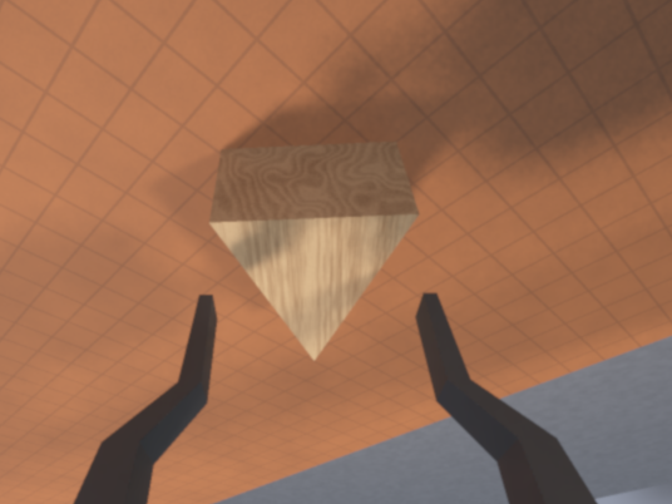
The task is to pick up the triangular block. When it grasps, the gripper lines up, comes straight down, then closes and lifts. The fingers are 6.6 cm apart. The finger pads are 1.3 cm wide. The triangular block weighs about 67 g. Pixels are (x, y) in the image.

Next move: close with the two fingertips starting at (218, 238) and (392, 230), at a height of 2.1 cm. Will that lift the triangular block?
Yes
